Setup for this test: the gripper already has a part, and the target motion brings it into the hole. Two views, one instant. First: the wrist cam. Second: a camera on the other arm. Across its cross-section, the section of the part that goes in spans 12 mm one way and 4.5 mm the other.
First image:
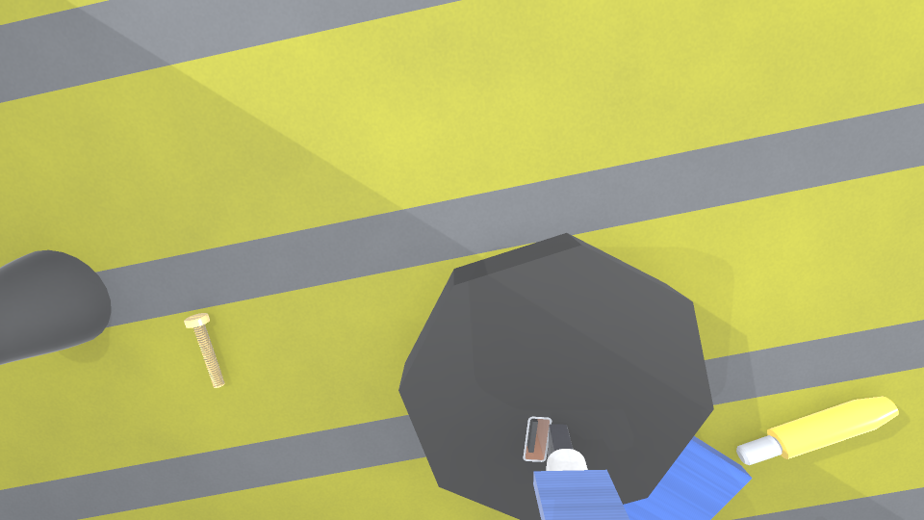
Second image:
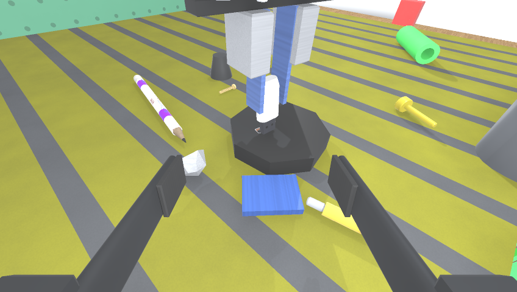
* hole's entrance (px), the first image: (537, 439)
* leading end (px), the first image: (556, 443)
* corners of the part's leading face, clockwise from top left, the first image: (549, 423), (566, 423), (564, 462), (547, 461)
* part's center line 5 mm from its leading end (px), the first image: (559, 457)
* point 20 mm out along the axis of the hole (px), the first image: (553, 500)
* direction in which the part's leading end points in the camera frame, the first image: [0.06, -0.29, 0.95]
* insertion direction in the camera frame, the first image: [-0.01, -0.27, 0.96]
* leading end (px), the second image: (267, 130)
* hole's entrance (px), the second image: (263, 128)
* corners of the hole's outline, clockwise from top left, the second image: (255, 129), (268, 124), (272, 127), (258, 133)
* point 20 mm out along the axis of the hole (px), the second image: (265, 107)
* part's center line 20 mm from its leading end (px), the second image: (267, 107)
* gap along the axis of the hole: 1.4 mm
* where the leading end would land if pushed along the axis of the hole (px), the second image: (267, 131)
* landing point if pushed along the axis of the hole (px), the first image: (555, 439)
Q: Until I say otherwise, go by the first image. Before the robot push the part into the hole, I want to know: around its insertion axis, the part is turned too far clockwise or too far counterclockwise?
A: Too far counterclockwise
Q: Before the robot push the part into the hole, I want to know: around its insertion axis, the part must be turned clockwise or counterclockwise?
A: Clockwise
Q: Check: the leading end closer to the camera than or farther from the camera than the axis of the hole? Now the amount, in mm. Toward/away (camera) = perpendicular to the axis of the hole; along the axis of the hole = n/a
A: 1.5 mm farther
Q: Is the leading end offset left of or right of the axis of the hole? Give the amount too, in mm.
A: 4.6 mm right
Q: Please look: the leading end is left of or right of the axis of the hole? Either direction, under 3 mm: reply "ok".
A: right
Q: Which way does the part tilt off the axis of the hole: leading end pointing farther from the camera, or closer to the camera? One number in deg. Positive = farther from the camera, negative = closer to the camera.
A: 0
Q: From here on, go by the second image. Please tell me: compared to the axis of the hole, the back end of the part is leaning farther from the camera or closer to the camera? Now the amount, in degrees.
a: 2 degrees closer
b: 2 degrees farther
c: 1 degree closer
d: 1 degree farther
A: b
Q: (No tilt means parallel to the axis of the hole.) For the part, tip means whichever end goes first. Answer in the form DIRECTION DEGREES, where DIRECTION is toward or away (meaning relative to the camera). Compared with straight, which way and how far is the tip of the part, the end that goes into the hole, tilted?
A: toward 2
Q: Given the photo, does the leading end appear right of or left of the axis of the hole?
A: right
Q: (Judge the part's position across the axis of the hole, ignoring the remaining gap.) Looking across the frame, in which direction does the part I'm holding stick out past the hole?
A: To the right.
